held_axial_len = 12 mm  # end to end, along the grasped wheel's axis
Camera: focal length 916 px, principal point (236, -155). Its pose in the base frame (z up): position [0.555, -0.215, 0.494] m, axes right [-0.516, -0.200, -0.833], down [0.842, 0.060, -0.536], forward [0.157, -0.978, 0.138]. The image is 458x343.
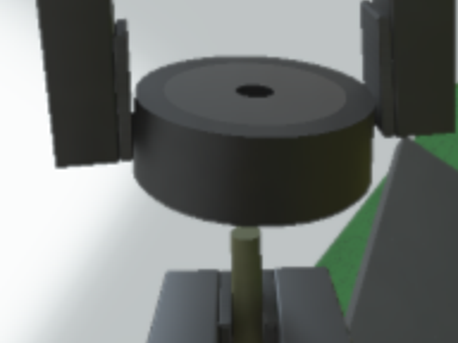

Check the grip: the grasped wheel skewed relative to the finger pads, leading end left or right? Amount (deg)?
Left, 5°
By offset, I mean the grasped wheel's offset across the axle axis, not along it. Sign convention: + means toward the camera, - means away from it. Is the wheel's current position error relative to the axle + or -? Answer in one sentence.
The error is +.
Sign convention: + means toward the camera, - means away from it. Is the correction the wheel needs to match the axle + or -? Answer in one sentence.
The correction is -.
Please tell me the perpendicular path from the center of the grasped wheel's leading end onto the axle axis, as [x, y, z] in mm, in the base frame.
[1.2, -4.9, 1.8]
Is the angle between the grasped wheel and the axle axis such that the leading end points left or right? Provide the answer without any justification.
Left
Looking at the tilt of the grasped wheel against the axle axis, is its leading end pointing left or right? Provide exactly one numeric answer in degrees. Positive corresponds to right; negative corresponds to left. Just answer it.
-4
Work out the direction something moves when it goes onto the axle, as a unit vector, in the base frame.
[0.84, 0.00, -0.55]
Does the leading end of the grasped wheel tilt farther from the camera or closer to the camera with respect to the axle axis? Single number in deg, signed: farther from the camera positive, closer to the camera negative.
1
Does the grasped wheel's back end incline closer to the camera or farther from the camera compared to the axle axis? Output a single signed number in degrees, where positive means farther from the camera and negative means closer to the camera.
-1
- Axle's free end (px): (245, 232)
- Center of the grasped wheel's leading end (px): (251, 172)
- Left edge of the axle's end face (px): (230, 232)
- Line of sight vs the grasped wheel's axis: 67°
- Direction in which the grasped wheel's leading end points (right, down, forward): [-0.04, 1.00, 0.07]
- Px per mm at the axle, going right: 6.6
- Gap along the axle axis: 11 mm
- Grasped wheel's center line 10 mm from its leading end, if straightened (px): (249, 105)
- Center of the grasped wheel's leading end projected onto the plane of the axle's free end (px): (253, 249)
